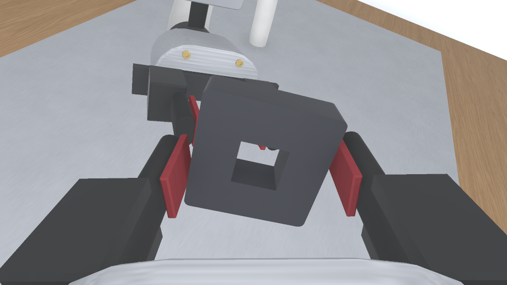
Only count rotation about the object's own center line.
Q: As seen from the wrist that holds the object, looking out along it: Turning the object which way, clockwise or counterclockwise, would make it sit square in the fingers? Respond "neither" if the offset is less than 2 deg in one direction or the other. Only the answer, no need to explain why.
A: Counterclockwise

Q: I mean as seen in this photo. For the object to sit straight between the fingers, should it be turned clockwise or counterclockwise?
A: Counterclockwise

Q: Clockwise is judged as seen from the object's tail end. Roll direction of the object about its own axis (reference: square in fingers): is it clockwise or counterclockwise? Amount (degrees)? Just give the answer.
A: Clockwise, 15 deg
